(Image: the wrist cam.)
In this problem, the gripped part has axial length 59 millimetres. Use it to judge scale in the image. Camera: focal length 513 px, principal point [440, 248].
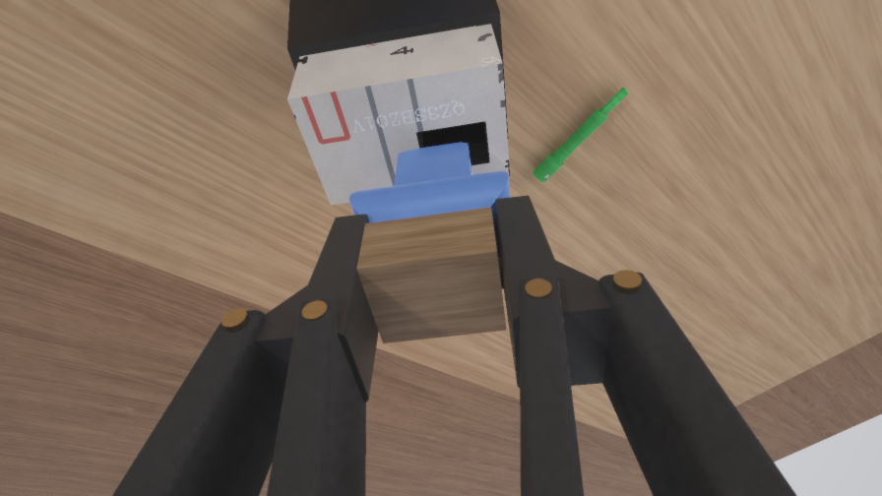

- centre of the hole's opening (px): [454, 148]
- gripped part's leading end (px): [437, 163]
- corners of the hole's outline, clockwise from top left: [416, 132], [485, 121], [490, 162], [424, 172]
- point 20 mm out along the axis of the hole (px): [459, 189]
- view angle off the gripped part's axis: 29.5°
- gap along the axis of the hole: 0.5 cm
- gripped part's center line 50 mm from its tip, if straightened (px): [447, 291]
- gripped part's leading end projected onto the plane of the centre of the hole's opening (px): [436, 154]
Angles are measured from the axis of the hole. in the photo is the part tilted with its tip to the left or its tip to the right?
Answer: right
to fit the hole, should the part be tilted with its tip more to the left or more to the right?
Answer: left
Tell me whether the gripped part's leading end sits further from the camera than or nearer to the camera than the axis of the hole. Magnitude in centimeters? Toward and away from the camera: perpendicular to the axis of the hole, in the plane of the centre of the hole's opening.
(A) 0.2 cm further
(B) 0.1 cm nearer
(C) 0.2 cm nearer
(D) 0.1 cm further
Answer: A
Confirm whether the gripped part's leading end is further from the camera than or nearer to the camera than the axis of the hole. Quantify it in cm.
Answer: further, 0.2 cm
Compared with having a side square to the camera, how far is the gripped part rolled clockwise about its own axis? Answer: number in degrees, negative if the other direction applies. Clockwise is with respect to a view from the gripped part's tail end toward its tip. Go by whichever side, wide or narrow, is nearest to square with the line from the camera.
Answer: -10.1
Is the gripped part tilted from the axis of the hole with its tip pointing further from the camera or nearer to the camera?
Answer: further
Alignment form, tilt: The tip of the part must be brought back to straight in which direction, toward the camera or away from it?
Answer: The tip must be brought back 7.6° toward the camera.
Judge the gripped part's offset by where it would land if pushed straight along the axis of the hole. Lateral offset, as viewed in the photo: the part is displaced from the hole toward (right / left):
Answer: Left
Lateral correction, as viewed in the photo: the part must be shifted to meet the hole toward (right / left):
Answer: Right
